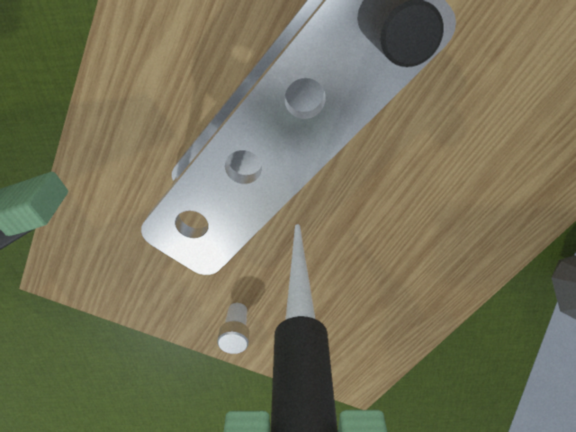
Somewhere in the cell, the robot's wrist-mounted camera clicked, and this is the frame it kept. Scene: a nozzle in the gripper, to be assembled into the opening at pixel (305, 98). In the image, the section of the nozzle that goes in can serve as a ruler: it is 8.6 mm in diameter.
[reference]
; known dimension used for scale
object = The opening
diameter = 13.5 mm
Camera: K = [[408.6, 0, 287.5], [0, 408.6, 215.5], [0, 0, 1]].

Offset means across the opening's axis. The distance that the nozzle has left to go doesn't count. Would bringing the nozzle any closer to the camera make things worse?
No
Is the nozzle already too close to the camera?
No
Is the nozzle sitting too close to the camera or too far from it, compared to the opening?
Too far
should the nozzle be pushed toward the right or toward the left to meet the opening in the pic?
toward the right
